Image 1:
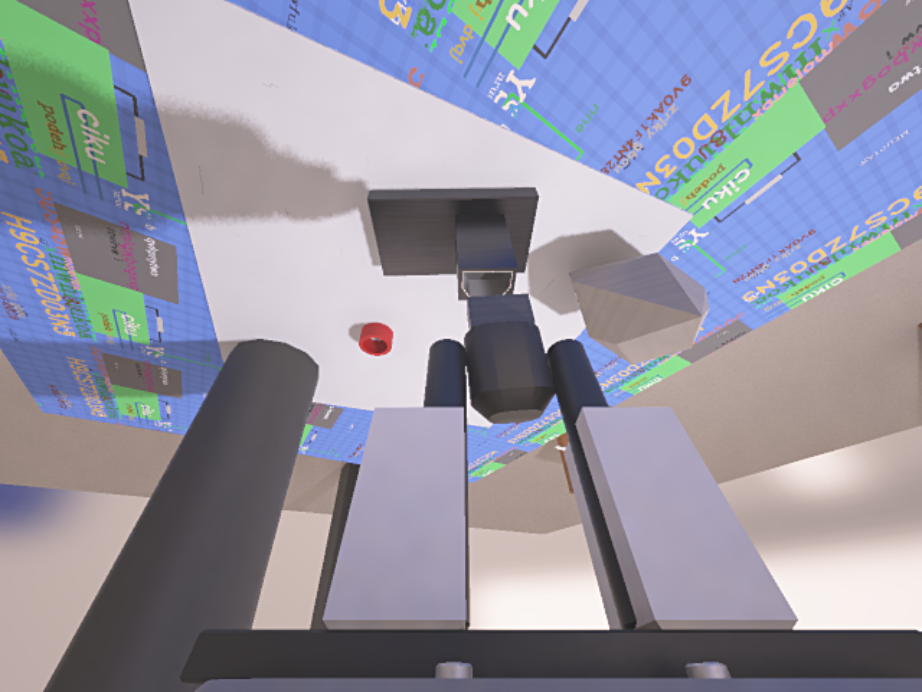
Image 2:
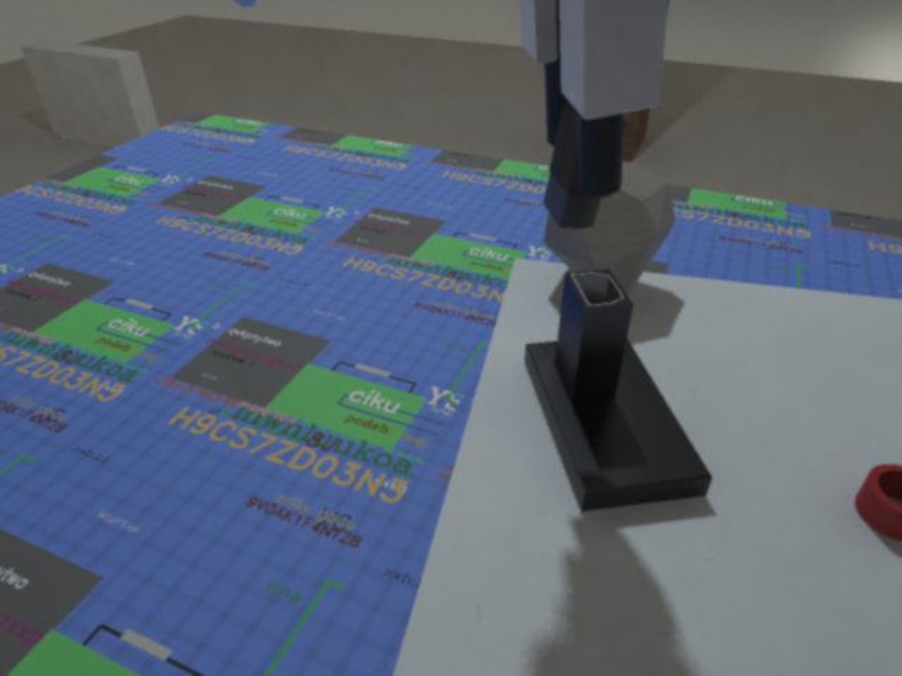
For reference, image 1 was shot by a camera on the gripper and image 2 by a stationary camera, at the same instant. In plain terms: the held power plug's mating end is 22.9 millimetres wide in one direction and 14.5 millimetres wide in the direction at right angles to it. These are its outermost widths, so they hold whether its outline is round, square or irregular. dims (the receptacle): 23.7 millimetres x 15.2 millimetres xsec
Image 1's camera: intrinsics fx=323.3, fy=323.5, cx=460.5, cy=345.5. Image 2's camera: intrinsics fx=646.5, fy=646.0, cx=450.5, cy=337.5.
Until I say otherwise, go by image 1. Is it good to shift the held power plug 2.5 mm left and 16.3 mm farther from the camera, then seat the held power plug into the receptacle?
No. Swing the held power plug's rear end 9 deg closer to the camera, pivoting on its tip. Then make that move, and guide it straight in.

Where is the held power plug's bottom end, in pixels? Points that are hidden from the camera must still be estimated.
x=495, y=306

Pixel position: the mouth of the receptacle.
x=486, y=284

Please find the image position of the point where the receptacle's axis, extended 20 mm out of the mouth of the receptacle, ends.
x=490, y=312

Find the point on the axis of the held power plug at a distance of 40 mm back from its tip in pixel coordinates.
x=513, y=402

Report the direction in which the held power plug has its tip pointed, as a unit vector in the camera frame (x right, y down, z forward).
[-0.09, -0.85, 0.52]

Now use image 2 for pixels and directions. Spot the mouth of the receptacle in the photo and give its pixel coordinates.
x=598, y=287

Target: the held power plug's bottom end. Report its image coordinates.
x=568, y=216

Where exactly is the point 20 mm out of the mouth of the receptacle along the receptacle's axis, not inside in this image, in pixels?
x=604, y=245

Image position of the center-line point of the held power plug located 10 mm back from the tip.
x=575, y=191

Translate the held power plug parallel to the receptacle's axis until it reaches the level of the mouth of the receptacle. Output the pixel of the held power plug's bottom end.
x=560, y=291

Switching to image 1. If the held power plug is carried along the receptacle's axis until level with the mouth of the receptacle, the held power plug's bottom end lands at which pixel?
x=487, y=256

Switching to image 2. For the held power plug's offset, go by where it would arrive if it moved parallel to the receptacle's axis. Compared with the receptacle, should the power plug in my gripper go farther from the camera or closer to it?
It should go farther from the camera.

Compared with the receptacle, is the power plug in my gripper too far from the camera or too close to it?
It's too close to the camera.
